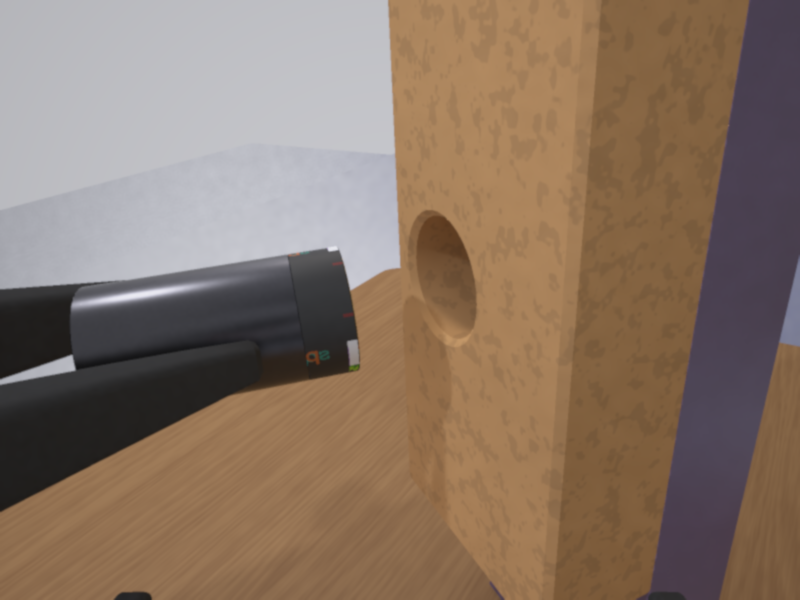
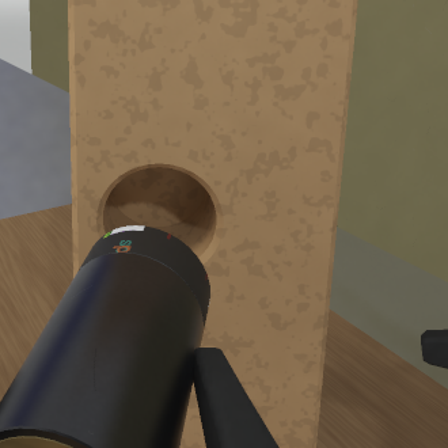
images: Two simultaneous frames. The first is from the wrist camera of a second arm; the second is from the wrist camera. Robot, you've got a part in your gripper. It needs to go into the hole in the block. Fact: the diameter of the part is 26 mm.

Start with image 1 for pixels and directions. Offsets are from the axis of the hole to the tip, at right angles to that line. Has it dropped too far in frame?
Yes
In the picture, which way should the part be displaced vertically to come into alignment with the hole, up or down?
Up
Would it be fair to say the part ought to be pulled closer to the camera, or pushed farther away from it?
pulled
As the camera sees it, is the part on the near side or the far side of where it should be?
the far side
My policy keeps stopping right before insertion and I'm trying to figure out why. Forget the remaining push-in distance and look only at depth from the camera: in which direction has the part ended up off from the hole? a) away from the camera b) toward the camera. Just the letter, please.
a
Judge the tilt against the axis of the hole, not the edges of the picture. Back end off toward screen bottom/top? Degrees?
Toward screen top, 3°
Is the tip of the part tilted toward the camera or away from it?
toward
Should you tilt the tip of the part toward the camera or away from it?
away
